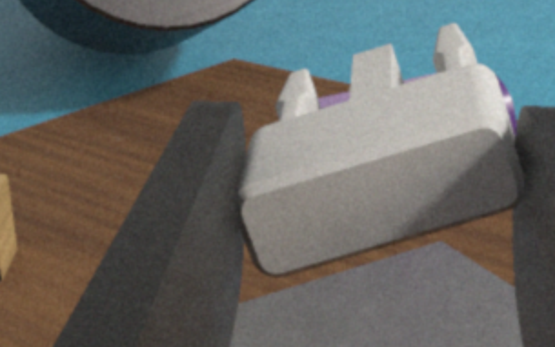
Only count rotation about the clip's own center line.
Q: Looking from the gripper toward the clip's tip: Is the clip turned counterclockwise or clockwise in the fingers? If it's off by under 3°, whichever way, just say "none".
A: Counterclockwise
